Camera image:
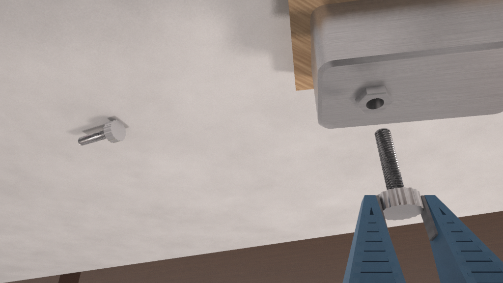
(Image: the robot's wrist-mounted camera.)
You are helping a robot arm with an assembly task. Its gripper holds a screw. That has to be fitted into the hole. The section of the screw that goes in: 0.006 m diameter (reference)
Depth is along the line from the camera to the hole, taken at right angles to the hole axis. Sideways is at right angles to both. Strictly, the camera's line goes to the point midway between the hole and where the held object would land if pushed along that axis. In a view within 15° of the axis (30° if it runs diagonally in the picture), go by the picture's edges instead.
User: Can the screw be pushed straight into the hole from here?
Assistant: Yes. It's lined up and straight, so slide it straight in.

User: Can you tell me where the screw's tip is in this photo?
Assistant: (382, 132)

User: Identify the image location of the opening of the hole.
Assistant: (375, 103)

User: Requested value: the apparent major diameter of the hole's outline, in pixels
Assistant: 18

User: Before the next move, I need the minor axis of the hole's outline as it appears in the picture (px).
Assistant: 10

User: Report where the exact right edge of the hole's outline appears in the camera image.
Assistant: (384, 101)

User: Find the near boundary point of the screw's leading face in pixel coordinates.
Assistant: (381, 128)

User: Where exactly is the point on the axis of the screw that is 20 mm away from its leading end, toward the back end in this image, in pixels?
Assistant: (393, 178)

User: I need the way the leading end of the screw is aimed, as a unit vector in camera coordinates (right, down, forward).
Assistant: [0.00, -0.84, 0.54]

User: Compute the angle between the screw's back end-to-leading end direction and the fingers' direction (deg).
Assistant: 8

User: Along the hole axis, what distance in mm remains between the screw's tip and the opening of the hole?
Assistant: 14 mm

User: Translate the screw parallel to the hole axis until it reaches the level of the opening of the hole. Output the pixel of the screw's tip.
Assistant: (375, 103)

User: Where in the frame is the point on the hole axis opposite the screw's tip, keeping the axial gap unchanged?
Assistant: (381, 132)

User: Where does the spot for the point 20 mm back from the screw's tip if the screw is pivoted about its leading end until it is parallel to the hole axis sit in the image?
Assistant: (393, 178)

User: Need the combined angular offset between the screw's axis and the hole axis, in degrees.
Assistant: 0
